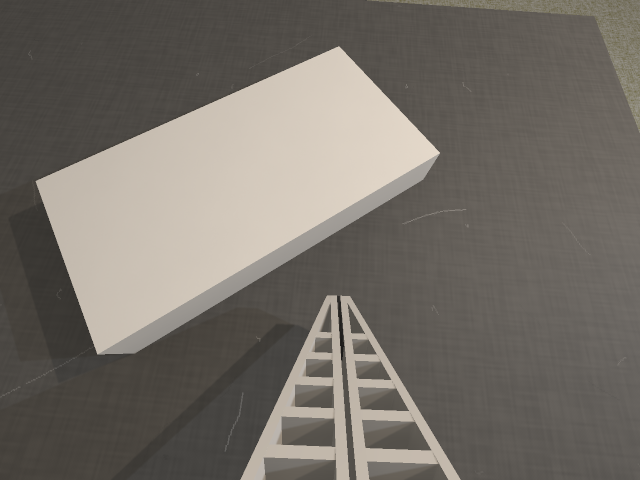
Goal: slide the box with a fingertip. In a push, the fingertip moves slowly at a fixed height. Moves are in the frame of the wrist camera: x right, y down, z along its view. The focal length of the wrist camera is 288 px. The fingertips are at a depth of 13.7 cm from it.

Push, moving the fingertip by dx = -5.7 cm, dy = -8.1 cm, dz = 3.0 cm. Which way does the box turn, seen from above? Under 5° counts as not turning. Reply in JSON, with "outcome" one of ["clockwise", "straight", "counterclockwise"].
{"outcome": "straight"}

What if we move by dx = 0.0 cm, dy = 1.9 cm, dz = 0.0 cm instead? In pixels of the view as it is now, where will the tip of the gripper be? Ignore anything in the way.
[337, 347]

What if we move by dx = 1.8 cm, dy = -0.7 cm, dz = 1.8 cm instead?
[369, 287]

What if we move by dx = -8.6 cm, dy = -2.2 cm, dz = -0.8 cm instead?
[148, 264]

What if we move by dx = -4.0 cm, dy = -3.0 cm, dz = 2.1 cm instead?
[263, 244]

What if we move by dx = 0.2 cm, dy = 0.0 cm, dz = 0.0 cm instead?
[341, 307]
